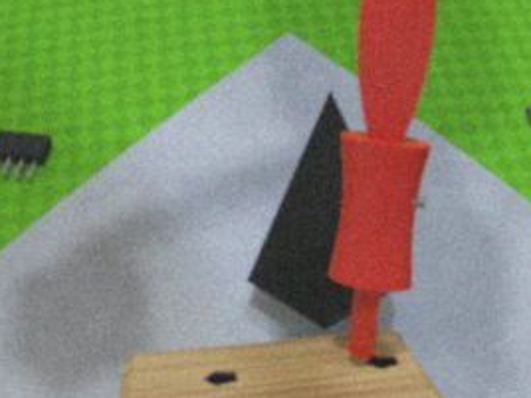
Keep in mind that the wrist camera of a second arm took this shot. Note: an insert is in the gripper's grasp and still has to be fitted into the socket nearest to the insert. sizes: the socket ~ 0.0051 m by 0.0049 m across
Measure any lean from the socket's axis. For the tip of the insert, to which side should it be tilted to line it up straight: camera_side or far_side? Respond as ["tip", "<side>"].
["tip", "camera_side"]

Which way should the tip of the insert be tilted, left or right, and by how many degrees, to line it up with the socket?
Right, 6.9 degrees

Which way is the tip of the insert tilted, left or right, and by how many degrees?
Left, 6.9 degrees

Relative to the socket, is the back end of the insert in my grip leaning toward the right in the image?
Yes

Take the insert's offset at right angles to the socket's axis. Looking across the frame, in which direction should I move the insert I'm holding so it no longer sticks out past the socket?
To the right.
